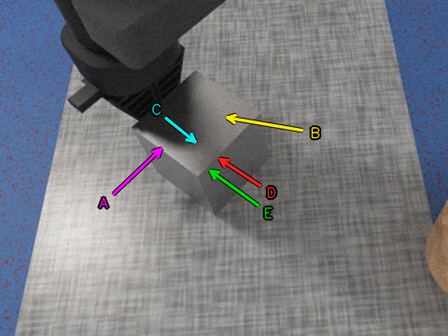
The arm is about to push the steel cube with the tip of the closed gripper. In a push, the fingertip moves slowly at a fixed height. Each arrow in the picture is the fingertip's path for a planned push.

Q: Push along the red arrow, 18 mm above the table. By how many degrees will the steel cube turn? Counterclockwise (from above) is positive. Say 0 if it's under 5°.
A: 0

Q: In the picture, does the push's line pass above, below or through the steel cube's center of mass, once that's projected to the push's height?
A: Through it

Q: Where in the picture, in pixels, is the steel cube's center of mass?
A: (205, 144)

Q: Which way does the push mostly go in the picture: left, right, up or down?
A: left

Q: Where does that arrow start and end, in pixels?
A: From (260, 185) to (220, 159)
